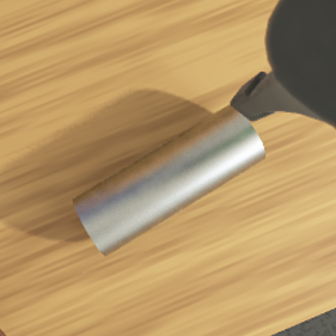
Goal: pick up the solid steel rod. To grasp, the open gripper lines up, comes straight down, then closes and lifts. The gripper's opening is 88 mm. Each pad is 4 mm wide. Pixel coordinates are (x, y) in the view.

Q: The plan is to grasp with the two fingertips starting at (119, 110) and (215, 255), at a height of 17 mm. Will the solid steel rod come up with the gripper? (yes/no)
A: yes
